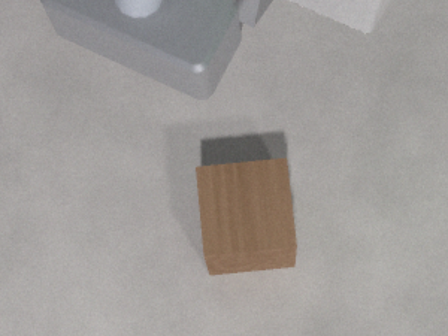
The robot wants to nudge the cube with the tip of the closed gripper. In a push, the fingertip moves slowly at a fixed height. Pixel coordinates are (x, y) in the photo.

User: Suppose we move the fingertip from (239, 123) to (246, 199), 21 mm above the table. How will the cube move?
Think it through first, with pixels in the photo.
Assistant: In the photo, it goes mostly down.
The center of mass is at (247, 218).
The push's line passes through the center of mass.
Pushing down, through the center of mass, slides it with almost no turn.
Answer: It slides along with almost no turn.
